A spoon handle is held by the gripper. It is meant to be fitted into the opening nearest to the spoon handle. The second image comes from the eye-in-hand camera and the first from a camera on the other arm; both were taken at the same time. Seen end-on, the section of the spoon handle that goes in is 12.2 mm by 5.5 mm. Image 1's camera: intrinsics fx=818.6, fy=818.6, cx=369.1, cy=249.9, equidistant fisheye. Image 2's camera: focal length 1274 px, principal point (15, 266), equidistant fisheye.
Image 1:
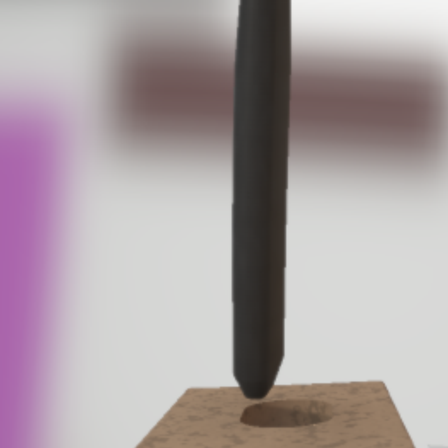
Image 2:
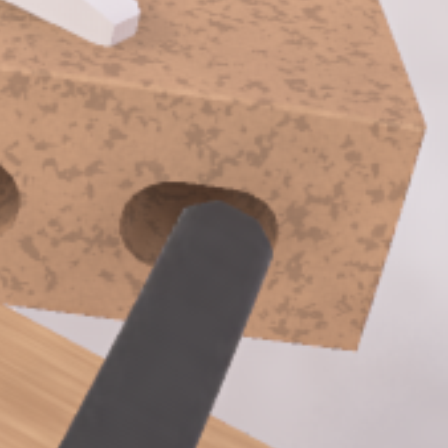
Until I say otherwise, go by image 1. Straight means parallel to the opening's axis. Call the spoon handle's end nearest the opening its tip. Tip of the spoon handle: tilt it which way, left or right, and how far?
3° to the right

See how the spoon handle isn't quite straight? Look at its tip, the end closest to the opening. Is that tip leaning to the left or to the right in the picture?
Left

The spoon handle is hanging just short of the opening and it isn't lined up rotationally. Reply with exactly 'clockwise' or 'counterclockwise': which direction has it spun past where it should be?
clockwise

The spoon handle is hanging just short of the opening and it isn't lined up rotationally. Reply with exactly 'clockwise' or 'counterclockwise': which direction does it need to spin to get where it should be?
counterclockwise

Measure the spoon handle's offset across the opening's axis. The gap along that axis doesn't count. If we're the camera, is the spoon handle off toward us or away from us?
away from us

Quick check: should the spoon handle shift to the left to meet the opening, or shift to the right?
It should shift to the right.

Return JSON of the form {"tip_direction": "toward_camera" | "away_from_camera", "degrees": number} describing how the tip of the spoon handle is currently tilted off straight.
{"tip_direction": "away_from_camera", "degrees": 16}

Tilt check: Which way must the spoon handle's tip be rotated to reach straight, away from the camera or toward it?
The tip must be rotated 16° toward the camera.
